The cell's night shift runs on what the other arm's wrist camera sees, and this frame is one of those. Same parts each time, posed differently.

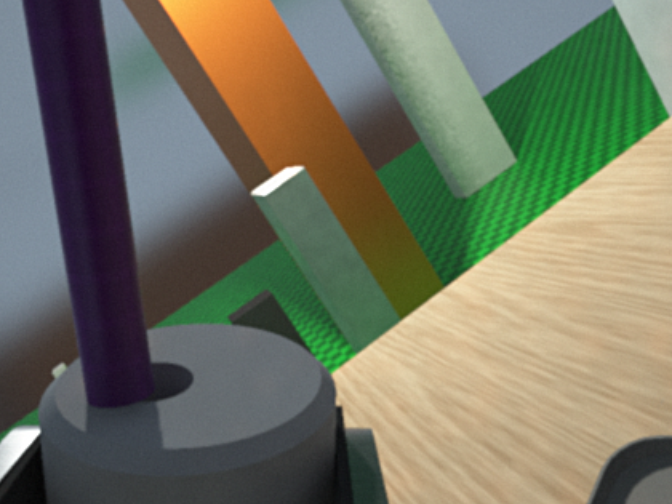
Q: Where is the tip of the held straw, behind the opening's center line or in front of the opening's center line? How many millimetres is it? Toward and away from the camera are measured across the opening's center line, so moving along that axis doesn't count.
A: 4.2 mm in front

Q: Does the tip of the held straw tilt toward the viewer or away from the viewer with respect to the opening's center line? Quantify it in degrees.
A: 5.2° toward

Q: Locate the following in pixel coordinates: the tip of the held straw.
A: (121, 393)

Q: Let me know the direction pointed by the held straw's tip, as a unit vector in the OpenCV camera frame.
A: [0.08, 0.97, 0.21]

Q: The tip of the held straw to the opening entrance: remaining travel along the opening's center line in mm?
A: 0.7 mm

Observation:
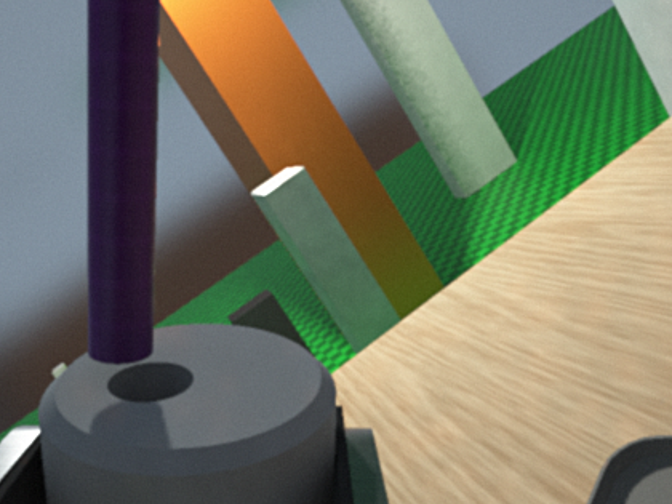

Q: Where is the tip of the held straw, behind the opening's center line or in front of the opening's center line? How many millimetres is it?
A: 3.0 mm behind

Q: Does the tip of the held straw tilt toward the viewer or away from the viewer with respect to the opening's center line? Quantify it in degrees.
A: 1.5° toward

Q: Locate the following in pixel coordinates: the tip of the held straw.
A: (120, 351)

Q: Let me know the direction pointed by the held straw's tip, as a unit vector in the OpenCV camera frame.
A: [-0.07, 0.97, 0.24]

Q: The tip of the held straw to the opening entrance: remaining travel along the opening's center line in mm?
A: 4.1 mm

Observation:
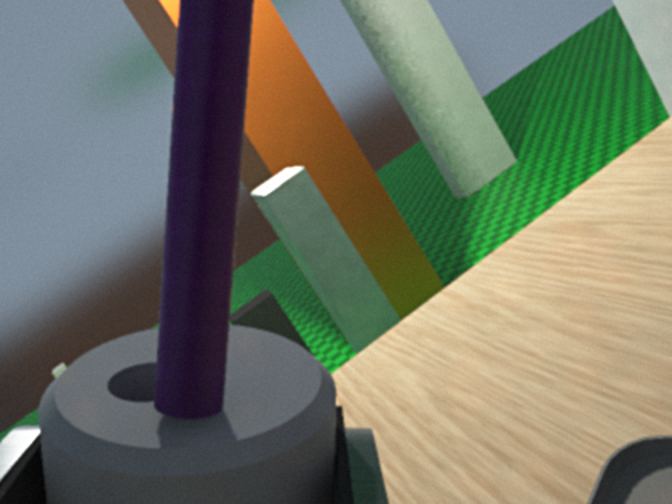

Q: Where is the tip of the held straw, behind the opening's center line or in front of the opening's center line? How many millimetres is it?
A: 10.3 mm in front

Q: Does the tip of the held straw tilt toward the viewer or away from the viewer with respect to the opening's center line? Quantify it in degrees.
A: 8.0° toward

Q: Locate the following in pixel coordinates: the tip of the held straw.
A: (188, 405)

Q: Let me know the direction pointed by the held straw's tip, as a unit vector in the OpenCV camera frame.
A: [-0.09, 0.99, 0.13]

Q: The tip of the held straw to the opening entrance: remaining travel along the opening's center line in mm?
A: 1.0 mm

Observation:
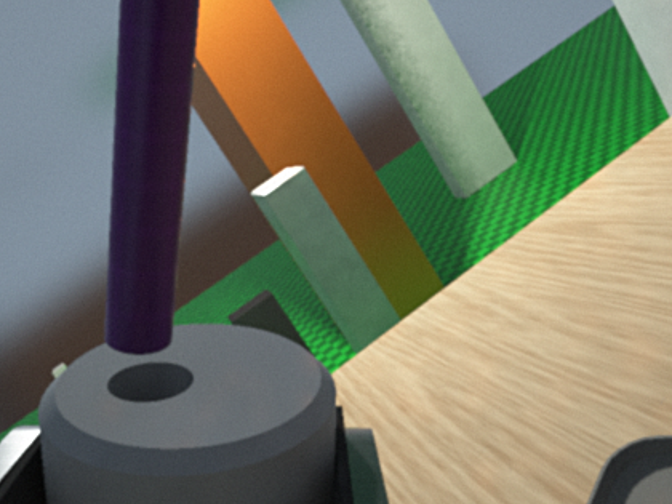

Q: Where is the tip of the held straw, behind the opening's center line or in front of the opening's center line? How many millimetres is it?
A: 1.8 mm in front

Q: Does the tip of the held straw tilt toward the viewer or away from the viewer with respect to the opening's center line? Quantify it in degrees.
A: 6.0° away

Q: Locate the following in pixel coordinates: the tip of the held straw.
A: (138, 337)

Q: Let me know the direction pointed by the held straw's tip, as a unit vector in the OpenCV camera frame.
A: [-0.14, 0.93, 0.35]

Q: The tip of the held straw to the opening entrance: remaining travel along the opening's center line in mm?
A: 8.1 mm

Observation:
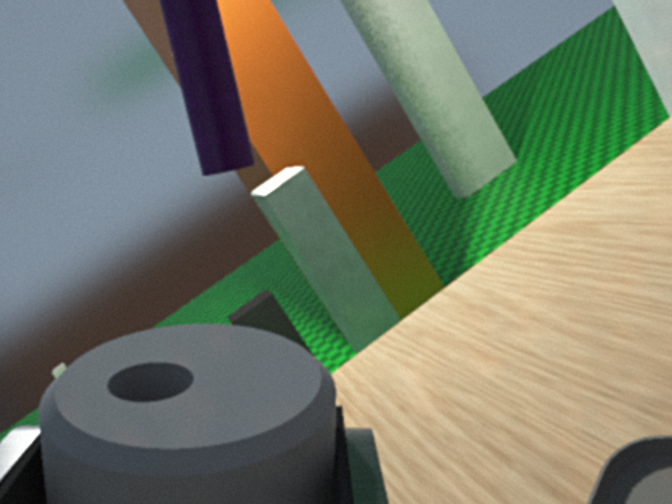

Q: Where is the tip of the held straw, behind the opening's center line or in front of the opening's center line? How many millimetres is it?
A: 25.0 mm behind

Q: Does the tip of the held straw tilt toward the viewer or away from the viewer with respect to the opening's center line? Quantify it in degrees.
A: 8.6° toward

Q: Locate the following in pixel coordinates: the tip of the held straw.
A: (229, 169)

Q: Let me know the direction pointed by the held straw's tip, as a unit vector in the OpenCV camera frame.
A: [0.21, 0.96, 0.17]

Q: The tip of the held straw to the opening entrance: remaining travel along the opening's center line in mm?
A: 27.6 mm

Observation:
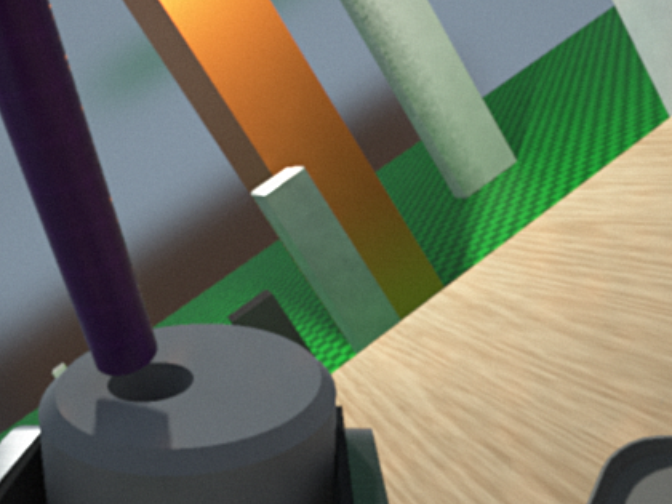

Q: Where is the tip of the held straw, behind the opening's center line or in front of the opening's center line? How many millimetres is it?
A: 3.3 mm behind

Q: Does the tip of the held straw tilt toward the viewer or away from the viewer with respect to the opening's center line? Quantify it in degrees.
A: 12.8° away

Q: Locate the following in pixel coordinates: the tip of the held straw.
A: (126, 354)

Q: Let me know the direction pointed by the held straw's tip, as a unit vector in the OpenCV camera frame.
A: [0.13, 0.84, 0.52]

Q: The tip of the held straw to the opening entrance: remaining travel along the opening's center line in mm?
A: 3.3 mm

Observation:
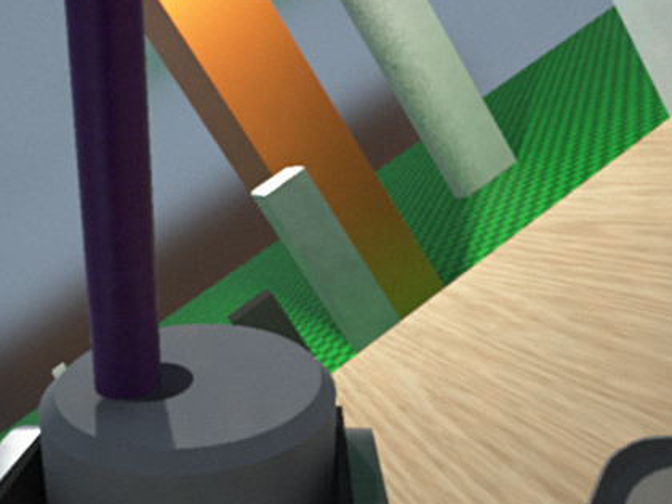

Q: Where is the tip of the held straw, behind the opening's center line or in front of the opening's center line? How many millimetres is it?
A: 2.5 mm in front

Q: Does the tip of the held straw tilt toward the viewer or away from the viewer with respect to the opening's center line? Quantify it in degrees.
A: 0.0°

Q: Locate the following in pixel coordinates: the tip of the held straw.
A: (128, 383)

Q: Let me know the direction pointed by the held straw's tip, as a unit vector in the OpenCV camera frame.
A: [-0.02, 0.96, 0.28]

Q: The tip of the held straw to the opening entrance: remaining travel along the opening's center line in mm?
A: 1.3 mm

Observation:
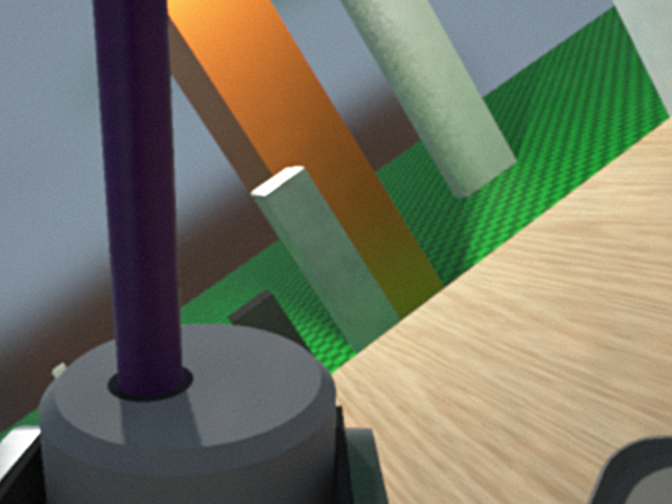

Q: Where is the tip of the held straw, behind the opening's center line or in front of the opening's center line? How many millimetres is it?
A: 0.0 mm

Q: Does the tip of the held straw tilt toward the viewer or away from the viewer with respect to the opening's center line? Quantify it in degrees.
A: 0.0°

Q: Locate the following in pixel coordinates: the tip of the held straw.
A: (150, 380)

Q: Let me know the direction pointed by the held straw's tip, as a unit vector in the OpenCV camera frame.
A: [-0.02, 0.96, 0.28]

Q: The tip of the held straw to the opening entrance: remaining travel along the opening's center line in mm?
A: 0.2 mm
